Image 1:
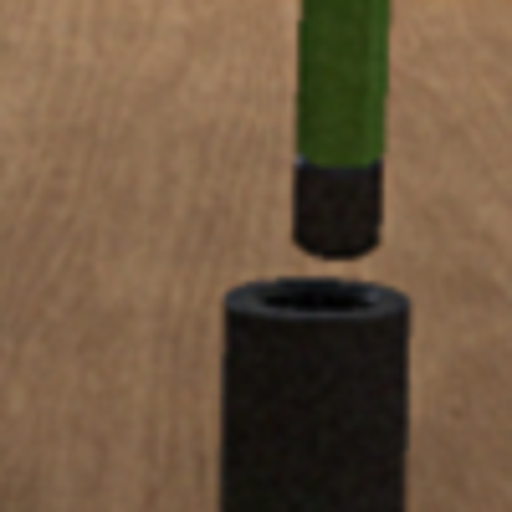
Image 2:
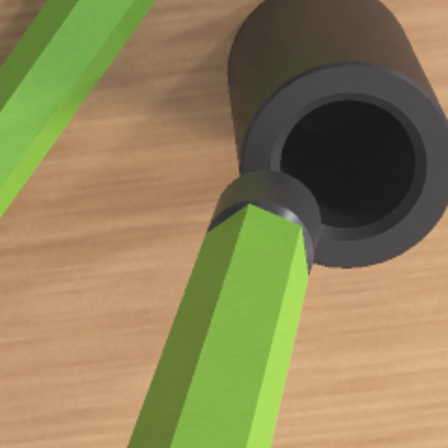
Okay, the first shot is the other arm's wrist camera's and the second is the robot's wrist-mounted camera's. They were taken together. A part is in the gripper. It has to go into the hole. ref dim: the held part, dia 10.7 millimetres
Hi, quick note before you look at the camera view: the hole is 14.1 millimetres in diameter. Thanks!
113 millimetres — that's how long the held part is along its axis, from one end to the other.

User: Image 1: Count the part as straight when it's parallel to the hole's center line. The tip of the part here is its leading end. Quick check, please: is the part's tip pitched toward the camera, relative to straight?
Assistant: No
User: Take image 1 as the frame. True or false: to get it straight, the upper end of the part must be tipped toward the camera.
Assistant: False
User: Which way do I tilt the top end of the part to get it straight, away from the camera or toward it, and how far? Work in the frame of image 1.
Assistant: Away from the camera, 9 degrees
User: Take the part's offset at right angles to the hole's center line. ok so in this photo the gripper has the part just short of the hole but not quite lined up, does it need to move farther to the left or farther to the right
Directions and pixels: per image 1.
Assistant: farther to the left
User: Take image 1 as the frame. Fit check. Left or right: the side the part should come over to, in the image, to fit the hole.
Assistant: Left
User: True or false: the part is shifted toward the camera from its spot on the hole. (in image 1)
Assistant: True
